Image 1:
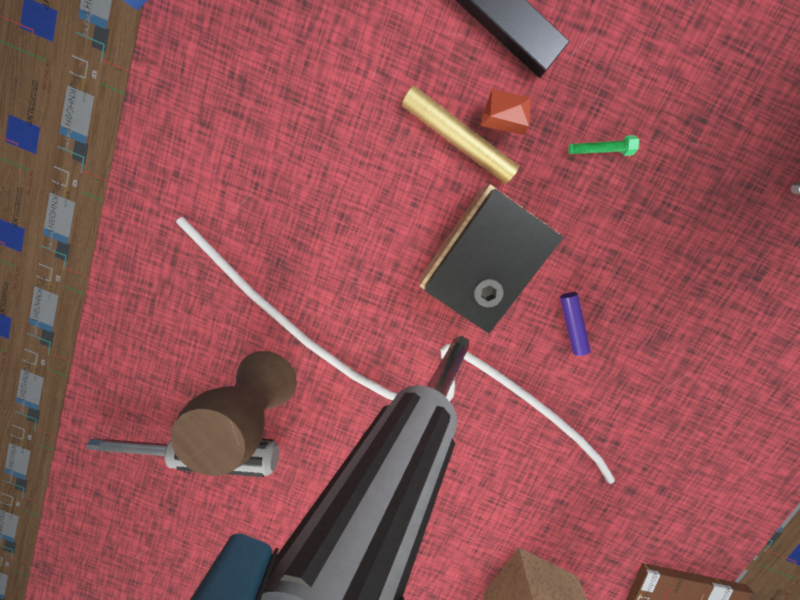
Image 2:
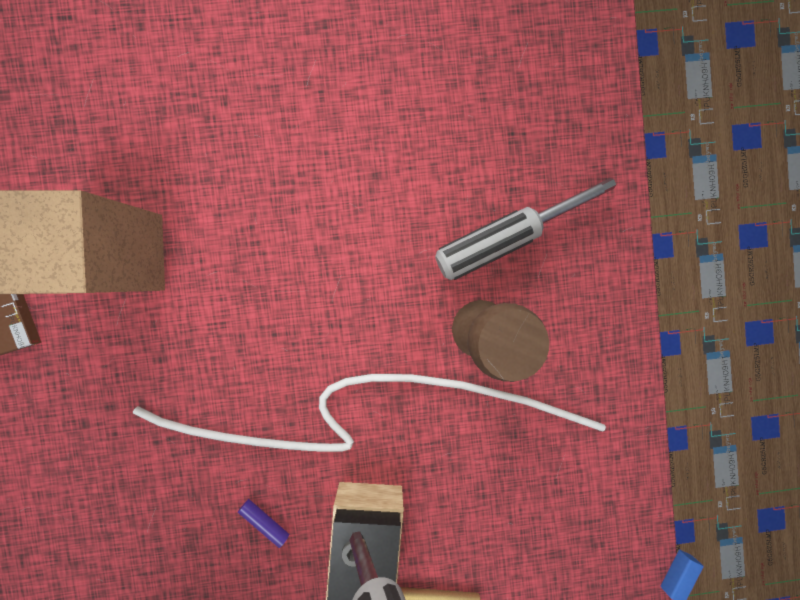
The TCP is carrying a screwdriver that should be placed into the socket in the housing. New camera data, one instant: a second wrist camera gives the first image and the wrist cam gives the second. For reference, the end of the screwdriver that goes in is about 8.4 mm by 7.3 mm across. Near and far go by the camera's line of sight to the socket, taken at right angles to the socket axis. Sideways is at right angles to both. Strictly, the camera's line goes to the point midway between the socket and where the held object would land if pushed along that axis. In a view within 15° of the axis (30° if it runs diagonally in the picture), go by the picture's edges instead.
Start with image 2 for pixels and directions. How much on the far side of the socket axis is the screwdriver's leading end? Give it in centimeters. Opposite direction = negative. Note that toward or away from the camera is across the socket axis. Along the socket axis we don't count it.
-2.56
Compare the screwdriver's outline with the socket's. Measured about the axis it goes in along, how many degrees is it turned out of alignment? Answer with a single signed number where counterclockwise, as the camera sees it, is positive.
+7 degrees
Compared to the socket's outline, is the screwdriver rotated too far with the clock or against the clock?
against
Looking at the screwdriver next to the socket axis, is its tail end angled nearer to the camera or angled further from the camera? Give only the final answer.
Nearer
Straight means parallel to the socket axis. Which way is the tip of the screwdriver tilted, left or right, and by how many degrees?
Left, 11 degrees
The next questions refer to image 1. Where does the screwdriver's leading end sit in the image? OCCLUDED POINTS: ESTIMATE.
[461, 342]
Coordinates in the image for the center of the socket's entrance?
[488, 293]
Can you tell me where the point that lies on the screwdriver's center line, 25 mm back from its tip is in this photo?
[450, 364]
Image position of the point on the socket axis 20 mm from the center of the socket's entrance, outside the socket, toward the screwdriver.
[495, 302]
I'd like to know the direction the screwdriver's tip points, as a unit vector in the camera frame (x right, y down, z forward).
[0.33, -0.29, 0.90]
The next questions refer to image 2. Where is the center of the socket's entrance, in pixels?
[353, 555]
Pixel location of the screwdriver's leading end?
[356, 538]
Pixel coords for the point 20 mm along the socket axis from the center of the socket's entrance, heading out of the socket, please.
[350, 579]
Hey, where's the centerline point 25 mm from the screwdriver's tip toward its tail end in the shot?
[363, 559]
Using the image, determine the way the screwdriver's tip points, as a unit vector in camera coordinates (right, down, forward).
[-0.26, 0.14, 0.96]
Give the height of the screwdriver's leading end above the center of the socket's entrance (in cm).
2.08 cm
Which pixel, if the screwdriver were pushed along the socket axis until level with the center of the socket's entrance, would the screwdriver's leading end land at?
[359, 516]
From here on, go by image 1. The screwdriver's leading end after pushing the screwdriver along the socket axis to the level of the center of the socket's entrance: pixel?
[458, 329]
